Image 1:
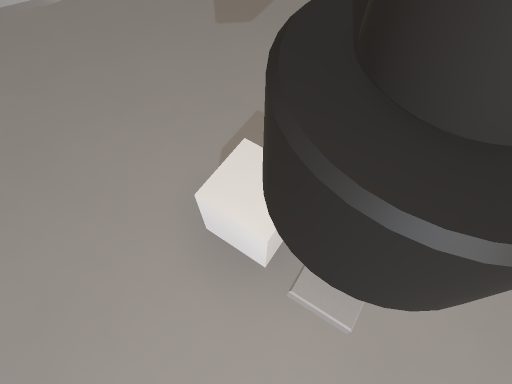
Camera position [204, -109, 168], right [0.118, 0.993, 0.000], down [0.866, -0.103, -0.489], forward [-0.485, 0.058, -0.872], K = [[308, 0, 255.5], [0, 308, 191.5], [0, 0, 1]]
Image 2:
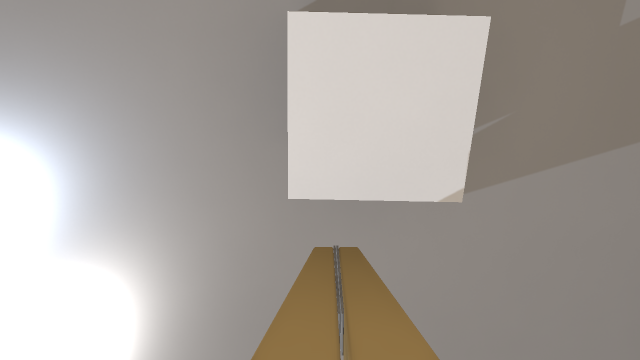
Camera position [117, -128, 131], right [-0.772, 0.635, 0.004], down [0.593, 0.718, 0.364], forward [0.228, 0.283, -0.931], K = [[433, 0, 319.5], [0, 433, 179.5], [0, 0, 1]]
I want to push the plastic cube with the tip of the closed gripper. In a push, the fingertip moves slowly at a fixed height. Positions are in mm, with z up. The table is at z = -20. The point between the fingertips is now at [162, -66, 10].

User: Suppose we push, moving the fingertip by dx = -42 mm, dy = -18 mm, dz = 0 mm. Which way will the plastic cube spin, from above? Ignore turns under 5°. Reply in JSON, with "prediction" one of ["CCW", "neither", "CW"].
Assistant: {"prediction": "CCW"}

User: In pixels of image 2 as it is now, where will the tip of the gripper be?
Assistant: [408, 142]
